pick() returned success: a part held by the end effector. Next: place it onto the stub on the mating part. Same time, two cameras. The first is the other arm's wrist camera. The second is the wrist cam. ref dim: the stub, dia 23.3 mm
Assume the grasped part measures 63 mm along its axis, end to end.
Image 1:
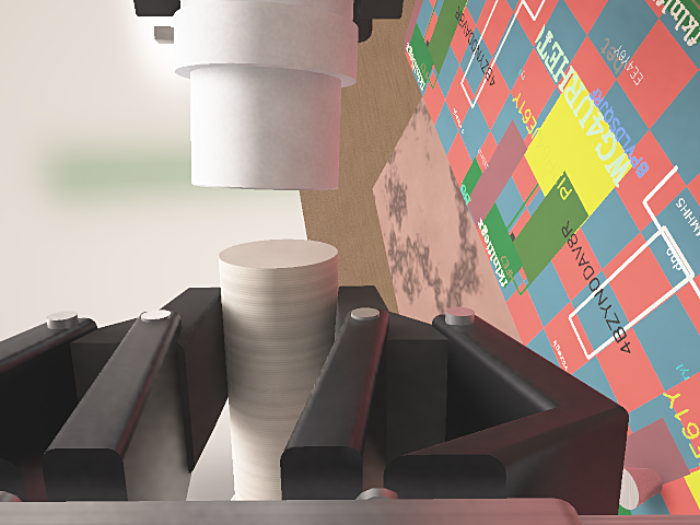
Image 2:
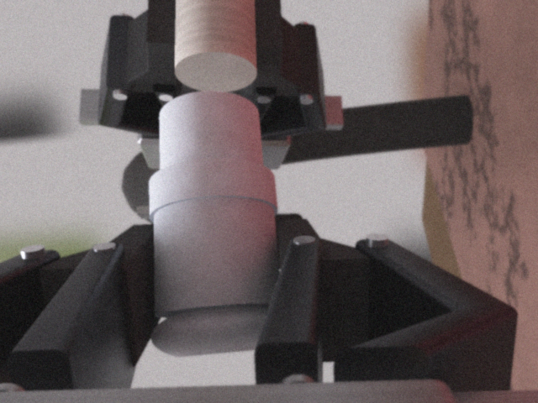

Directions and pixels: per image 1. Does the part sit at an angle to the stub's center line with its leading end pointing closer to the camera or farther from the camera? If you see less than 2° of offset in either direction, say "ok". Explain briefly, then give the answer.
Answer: Leading end at (266, 186)
30 mm back along its center line: (268, 20)
If it were straight, that would be at (258, 17)
The difference has a component of 2.1 px farther from the camera
At about 0.77 px/mm, that's 2.1 / 0.77 = 2.7 mm
Its tail end leans asin(2.7 / 30) = 5° that way, so its leading end points closer to the camera
Answer: Closer
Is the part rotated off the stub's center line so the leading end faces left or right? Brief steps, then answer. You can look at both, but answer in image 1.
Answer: Leading end at (266, 186)
30 mm back along its center line: (268, 20)
If it were straight, that would be at (258, 17)
The difference has a component of 9.6 px right
At about 5.61 px/mm, that's 9.6 / 5.61 = 1.7 mm
Its tail end leans asin(1.7 / 30) = 3° that way, so its leading end points left
Answer: Left
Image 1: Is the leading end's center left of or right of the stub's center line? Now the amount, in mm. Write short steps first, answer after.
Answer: Leading end at (266, 186), stub at (278, 252)
Gap along the axis ≈ 13.1 mm
Pushed straight on, it lands at (269, 252)
Its miss has a component of 9.6 px left
Scale that way ≈ 5.12 px/mm
Offset = 9.6 / 5.12 = 1.9 mm
Answer: Left, 1.9 mm
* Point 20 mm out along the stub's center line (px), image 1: (274, 149)
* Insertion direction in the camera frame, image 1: [0.01, 0.97, 0.26]
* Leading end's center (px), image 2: (209, 116)
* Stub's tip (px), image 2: (216, 73)
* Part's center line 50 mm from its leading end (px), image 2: (219, 297)
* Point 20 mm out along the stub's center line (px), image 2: (216, 139)
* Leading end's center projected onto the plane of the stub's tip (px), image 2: (209, 74)
